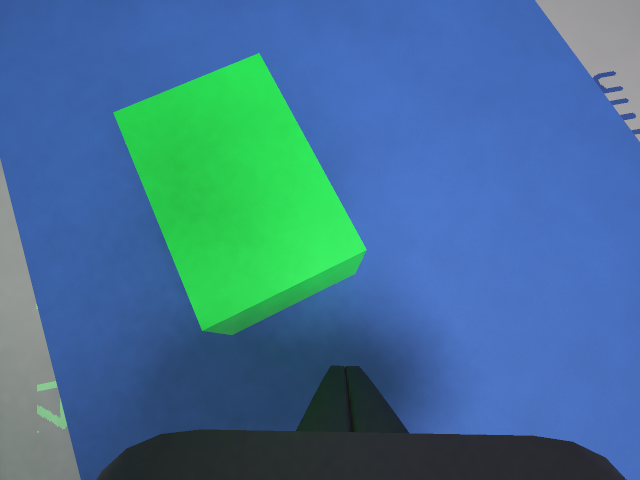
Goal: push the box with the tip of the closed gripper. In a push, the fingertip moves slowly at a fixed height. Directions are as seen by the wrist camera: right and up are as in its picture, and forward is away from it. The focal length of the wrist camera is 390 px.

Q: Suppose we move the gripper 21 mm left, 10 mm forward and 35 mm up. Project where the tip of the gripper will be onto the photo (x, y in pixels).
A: [283, 262]

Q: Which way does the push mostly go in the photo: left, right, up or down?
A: up

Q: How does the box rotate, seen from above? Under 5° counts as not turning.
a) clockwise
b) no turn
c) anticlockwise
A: b
